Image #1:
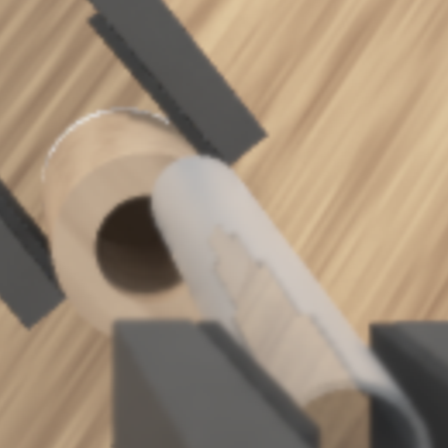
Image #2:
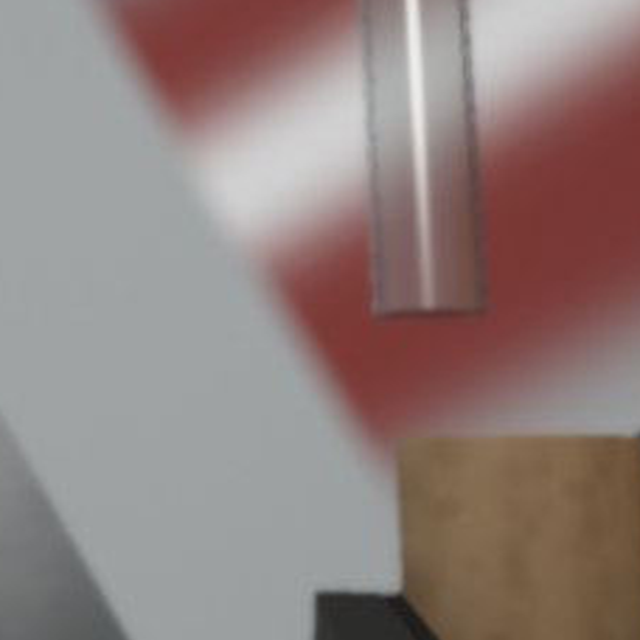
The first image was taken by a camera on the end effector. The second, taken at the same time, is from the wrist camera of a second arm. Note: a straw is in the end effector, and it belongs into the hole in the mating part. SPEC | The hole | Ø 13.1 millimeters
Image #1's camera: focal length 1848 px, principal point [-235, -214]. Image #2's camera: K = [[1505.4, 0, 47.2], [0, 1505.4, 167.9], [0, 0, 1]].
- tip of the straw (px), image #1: [198, 202]
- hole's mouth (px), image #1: [149, 249]
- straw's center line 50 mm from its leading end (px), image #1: [272, 324]
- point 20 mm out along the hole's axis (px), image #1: [168, 292]
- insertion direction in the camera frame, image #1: [0.10, 0.01, 0.99]
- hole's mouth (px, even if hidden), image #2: [517, 438]
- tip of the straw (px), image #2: [430, 314]
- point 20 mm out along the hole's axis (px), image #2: [504, 234]
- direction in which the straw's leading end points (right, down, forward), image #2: [0.00, 0.98, -0.20]
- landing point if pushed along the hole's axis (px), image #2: [437, 438]
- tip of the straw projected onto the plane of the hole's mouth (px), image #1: [186, 181]
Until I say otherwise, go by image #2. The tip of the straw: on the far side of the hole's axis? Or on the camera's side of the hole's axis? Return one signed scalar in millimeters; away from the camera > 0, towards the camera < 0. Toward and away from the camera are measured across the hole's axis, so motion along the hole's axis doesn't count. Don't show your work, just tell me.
-5.6
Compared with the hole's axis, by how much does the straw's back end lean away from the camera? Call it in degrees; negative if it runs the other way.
0
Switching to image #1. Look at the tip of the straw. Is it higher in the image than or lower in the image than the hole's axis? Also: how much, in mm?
higher, 8.2 mm
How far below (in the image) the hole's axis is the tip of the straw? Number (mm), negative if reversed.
-8.2
